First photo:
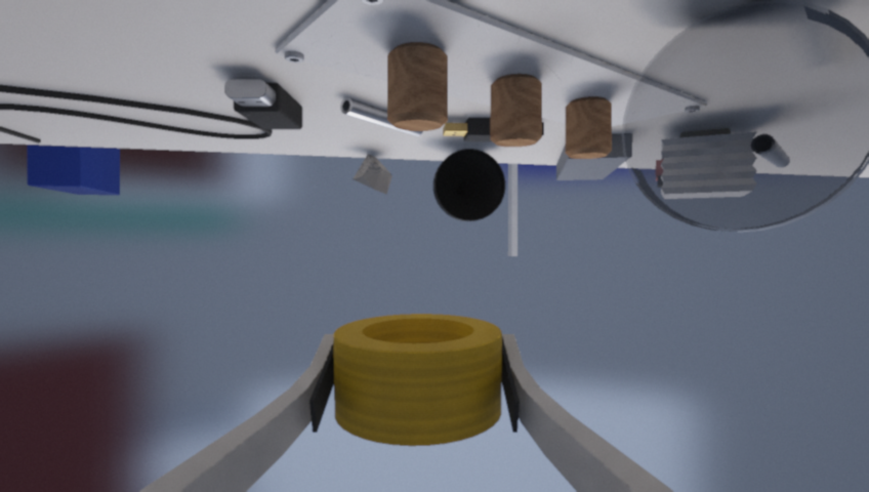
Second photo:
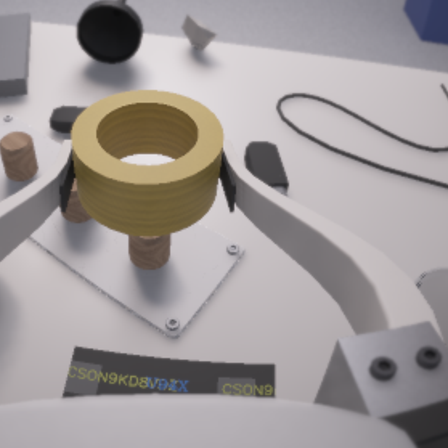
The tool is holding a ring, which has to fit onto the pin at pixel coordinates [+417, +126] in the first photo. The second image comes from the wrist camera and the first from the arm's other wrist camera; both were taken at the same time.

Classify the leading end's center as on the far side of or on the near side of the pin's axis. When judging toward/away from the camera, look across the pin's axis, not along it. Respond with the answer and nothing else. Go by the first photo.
Near side
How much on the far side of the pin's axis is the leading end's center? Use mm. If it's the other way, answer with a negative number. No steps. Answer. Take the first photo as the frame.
-32.8
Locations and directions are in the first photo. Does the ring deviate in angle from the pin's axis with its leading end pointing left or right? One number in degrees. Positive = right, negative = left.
0
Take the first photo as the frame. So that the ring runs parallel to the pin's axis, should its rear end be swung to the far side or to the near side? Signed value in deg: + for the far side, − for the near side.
-2
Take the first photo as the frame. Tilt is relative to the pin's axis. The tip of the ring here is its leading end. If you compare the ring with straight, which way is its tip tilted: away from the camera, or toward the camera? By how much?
Toward the camera, 2 degrees
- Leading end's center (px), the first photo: (418, 329)
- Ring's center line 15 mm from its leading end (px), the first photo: (418, 385)
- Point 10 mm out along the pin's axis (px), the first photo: (417, 156)
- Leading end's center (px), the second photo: (147, 183)
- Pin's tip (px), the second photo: (149, 224)
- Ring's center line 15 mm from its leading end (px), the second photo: (147, 147)
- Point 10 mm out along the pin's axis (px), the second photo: (149, 210)
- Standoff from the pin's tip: 61.3 mm
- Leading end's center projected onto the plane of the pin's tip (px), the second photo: (146, 286)
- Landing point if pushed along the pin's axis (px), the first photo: (418, 96)
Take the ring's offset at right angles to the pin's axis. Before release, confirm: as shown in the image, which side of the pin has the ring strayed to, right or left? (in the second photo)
Left
